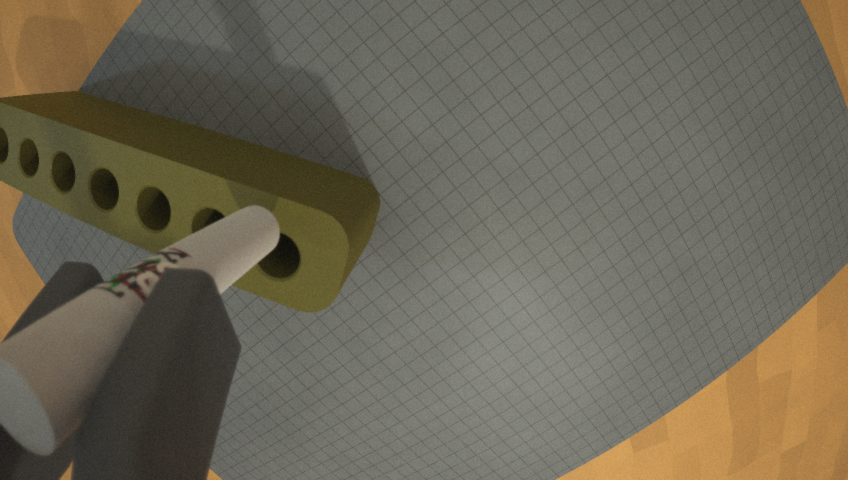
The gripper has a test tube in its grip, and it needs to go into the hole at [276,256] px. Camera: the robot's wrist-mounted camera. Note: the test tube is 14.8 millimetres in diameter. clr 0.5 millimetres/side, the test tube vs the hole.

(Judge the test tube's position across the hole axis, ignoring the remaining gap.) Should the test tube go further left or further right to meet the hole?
right
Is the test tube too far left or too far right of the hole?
left
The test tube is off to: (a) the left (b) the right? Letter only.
a
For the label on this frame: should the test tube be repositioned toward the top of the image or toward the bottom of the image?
Bottom
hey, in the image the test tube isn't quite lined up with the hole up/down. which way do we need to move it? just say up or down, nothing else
down
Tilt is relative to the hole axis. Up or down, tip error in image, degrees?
Down 3°
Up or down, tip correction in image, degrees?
Up 3°
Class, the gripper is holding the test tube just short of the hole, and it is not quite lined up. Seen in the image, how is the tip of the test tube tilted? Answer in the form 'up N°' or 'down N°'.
down 3°
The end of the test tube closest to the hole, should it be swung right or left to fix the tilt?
It should be swung right.
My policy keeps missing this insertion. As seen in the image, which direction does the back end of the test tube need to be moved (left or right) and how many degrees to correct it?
Left, 2 degrees
